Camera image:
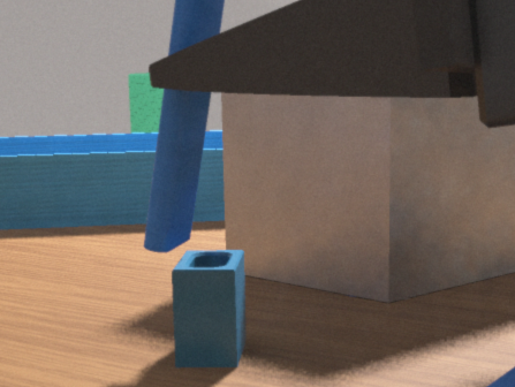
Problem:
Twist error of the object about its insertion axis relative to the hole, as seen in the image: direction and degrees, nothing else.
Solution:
clockwise 16°

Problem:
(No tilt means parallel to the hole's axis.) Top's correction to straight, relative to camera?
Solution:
9° away from the camera.

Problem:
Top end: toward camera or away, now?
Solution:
toward

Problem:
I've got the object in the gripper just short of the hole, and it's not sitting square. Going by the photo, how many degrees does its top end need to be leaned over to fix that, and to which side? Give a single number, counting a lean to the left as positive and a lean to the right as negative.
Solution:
10°

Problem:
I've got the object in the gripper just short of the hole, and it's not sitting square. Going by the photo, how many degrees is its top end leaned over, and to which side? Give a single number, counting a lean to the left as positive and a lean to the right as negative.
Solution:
-10°

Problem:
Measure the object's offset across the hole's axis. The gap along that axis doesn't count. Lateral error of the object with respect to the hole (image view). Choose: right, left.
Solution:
Left

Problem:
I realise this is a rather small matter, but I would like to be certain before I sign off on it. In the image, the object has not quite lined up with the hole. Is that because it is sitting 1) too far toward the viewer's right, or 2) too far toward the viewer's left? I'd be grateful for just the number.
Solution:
2

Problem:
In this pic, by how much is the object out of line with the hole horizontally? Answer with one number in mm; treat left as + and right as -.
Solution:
+10.0 mm
